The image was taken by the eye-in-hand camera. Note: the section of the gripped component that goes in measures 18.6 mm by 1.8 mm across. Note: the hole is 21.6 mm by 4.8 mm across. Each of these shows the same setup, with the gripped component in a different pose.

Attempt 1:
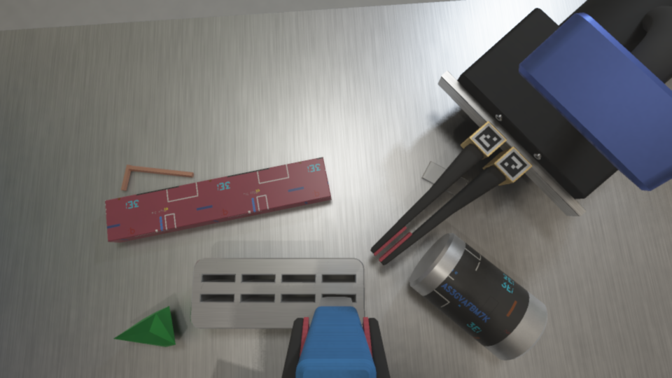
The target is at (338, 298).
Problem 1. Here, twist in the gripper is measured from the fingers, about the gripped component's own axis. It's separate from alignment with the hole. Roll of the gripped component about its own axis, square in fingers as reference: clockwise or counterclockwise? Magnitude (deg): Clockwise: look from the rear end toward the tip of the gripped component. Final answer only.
0.0°

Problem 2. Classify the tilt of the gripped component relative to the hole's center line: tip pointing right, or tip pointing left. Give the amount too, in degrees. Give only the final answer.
0.9° left

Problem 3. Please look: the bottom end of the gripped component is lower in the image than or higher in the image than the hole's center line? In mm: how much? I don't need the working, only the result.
0.8 mm higher
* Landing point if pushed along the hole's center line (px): (336, 297)

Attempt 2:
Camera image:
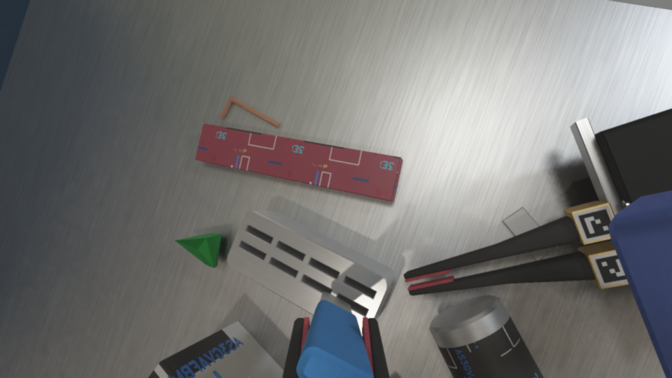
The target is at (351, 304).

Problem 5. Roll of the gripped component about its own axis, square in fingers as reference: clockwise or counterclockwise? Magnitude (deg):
25.9° clockwise

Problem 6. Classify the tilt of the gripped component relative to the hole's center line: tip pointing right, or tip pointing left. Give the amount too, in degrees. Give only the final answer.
16.5° left

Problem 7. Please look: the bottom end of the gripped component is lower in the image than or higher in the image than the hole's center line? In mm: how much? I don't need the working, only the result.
4.5 mm higher
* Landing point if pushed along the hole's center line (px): (337, 296)

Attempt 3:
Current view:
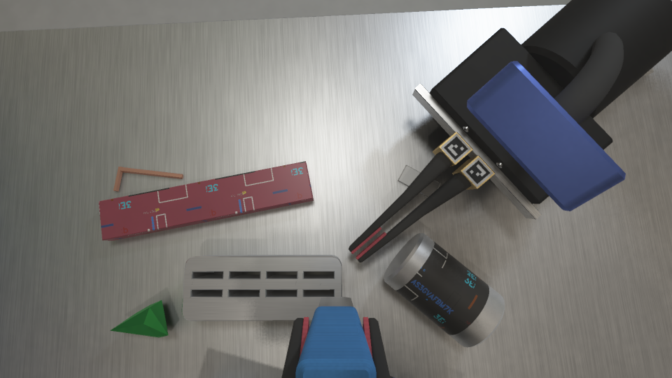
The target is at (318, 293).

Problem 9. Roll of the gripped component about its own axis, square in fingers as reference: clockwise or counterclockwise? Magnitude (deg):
0.0°

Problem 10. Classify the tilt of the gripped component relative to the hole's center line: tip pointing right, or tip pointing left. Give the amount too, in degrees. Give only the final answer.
0.8° right

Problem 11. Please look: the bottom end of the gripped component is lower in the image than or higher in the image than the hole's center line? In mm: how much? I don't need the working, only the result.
0.5 mm higher
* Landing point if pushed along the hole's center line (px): (335, 292)

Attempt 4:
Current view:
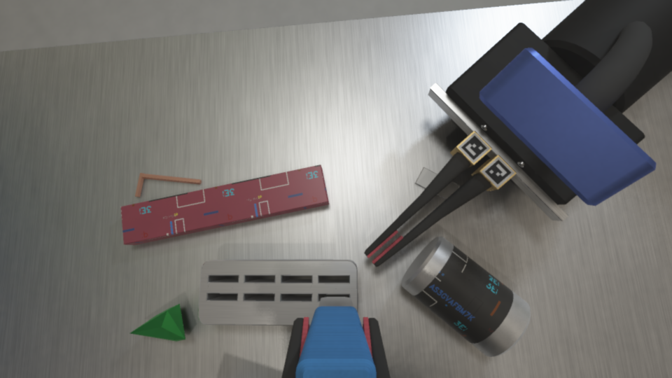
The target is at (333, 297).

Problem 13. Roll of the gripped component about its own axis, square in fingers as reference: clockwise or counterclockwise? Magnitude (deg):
0.0°

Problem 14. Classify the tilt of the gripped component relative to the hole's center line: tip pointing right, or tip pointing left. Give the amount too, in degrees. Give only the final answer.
3.0° left

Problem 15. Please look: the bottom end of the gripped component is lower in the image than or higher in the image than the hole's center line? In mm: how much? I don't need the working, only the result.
2.5 mm higher
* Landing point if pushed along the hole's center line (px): (337, 294)

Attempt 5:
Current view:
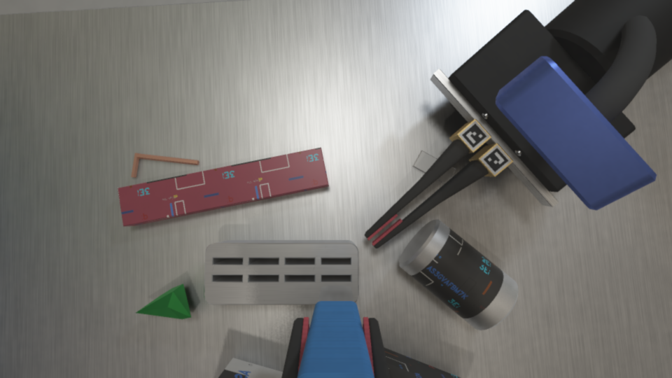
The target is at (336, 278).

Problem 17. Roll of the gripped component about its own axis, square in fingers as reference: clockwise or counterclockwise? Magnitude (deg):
0.0°

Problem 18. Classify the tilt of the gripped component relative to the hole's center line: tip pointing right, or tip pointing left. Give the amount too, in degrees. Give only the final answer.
0.1° right

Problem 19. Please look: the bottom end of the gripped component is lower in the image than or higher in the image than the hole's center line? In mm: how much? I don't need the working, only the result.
0.1 mm lower
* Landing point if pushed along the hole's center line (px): (336, 278)

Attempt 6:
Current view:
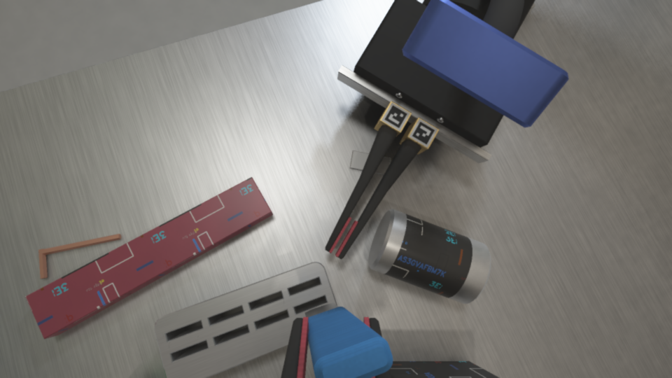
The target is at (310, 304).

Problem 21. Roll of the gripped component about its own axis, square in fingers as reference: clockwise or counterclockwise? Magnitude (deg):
17.8° counterclockwise

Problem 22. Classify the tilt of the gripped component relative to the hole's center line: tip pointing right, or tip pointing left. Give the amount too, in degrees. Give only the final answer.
0.3° left

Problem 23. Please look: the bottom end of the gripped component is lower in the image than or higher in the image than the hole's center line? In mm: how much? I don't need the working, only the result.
0.9 mm lower
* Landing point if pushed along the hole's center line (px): (318, 306)

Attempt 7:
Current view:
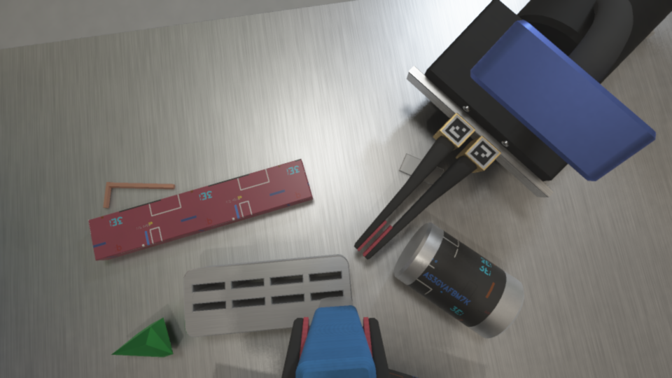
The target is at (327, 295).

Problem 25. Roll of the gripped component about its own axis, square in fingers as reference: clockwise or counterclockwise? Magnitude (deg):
4.1° counterclockwise

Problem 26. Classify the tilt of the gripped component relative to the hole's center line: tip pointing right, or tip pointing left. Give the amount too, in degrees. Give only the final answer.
0.0°

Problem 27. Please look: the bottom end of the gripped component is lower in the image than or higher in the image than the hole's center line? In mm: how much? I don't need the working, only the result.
0.3 mm higher
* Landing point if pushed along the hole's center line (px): (336, 295)

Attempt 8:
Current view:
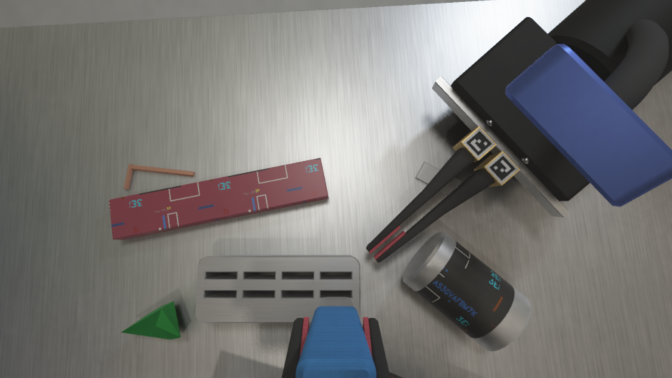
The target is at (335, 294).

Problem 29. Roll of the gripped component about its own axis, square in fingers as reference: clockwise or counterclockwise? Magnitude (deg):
0.0°

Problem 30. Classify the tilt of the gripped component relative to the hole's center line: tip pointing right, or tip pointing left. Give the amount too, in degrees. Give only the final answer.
0.0°

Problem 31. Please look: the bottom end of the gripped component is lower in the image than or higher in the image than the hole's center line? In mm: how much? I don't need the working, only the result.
0.0 mm
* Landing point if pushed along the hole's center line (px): (335, 294)
